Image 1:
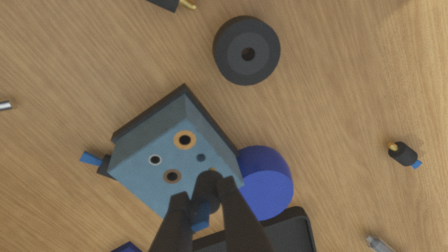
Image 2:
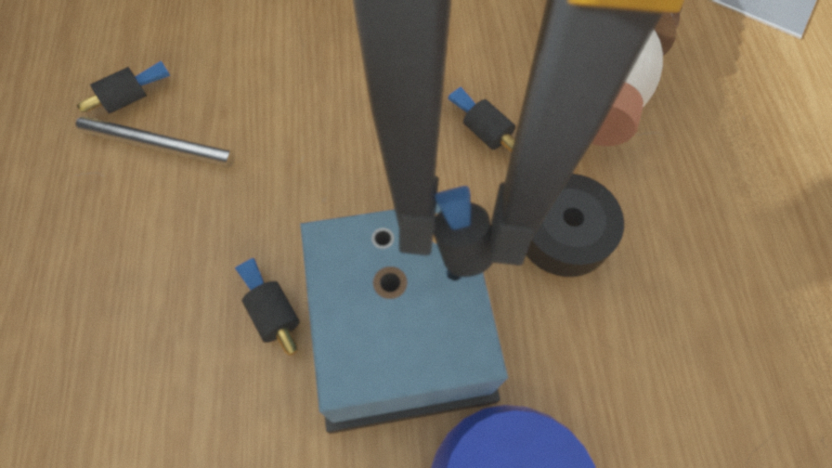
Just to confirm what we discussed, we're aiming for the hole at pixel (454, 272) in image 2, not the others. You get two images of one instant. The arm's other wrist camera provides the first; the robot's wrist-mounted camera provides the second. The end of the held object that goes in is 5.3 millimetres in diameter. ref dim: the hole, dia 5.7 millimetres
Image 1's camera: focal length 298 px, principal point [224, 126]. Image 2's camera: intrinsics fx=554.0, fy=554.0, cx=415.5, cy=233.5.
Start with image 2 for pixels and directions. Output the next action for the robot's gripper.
Tilt the held object's tail end 14° right, pivoting on its tip. Move the held object 5.3 mm left and 1.7 mm to the far side. Then slide it straight in.

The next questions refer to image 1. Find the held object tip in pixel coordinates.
[212, 169]

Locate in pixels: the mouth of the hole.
[201, 157]

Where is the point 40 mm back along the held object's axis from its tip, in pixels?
[200, 223]

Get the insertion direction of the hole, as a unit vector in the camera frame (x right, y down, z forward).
[-0.15, -0.48, 0.86]

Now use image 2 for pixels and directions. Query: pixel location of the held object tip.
[473, 270]

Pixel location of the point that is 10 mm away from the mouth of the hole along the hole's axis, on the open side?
[457, 261]

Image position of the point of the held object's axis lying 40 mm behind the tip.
[454, 199]

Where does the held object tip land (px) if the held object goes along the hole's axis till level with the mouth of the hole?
[469, 281]

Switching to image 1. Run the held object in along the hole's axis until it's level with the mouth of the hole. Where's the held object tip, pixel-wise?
[210, 158]

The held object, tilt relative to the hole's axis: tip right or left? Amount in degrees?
right, 14°

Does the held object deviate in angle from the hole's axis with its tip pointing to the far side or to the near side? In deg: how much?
far side, 2°

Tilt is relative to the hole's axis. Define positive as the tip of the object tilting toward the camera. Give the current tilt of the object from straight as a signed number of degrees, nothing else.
-2
